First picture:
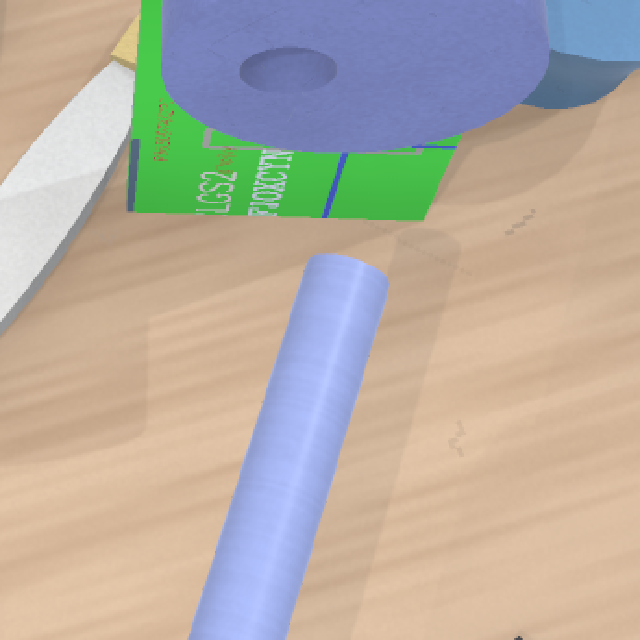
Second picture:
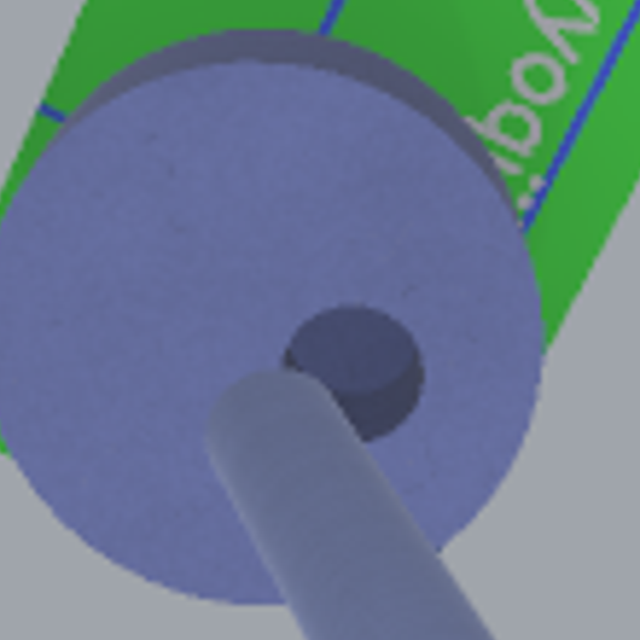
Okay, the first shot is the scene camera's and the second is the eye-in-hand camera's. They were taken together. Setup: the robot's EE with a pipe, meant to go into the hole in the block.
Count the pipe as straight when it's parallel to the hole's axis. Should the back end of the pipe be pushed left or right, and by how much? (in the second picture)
Left, 16°

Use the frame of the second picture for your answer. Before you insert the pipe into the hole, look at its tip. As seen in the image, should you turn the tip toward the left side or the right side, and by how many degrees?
The right side, 16 degrees

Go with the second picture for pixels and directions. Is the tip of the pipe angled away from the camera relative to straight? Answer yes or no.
no

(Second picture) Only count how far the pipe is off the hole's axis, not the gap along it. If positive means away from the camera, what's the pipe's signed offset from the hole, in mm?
-3 mm

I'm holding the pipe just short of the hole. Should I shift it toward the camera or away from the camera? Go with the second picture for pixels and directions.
I should shift it away from the camera.
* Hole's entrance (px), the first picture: x=288, y=71
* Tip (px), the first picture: x=348, y=274
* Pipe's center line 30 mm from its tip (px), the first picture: x=269, y=529
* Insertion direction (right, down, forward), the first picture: [0.04, -0.91, 0.42]
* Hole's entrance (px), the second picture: x=352, y=374
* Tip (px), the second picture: x=272, y=431
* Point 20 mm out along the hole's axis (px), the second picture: x=352, y=454
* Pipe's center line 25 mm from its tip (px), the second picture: x=374, y=601
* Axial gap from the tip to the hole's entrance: 25 mm
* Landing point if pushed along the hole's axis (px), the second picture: x=283, y=335
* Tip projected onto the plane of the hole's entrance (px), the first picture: x=341, y=74

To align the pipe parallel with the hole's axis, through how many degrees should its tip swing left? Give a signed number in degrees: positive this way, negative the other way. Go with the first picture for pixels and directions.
17

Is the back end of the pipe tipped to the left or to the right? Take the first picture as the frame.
left
